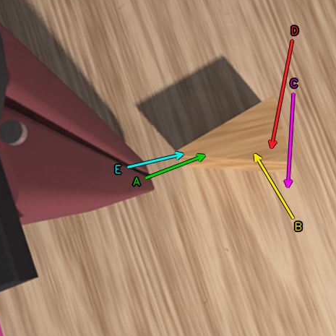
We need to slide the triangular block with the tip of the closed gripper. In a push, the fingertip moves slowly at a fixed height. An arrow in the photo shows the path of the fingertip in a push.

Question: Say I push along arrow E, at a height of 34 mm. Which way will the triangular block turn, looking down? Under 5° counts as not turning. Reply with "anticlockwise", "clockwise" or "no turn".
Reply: no turn
